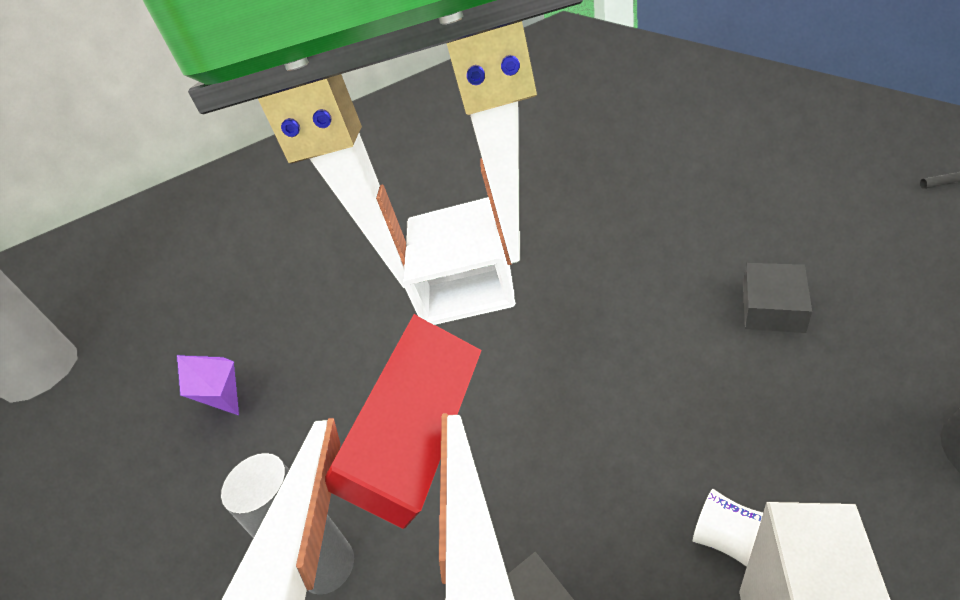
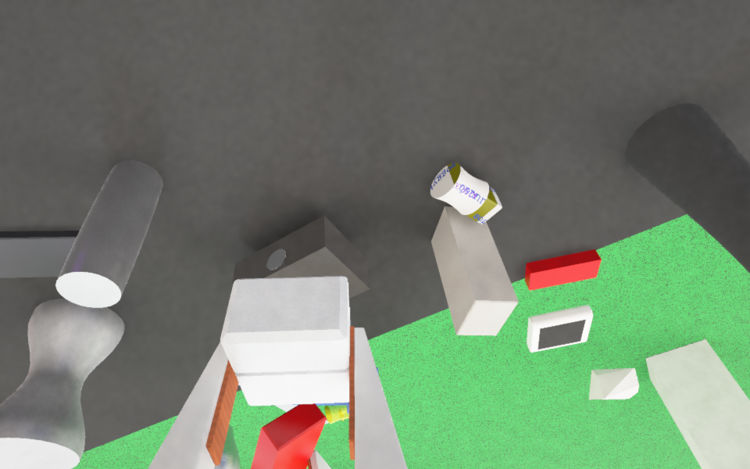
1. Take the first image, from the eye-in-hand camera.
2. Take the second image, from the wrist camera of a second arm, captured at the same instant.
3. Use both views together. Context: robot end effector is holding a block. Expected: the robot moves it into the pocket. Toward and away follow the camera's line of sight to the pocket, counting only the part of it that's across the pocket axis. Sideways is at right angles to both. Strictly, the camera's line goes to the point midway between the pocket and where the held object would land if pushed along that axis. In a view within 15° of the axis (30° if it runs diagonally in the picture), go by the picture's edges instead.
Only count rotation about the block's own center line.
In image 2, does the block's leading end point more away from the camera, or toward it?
Toward
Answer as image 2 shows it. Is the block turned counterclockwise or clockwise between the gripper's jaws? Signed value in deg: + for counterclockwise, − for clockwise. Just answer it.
27
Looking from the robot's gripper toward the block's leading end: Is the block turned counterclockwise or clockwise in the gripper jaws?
Clockwise
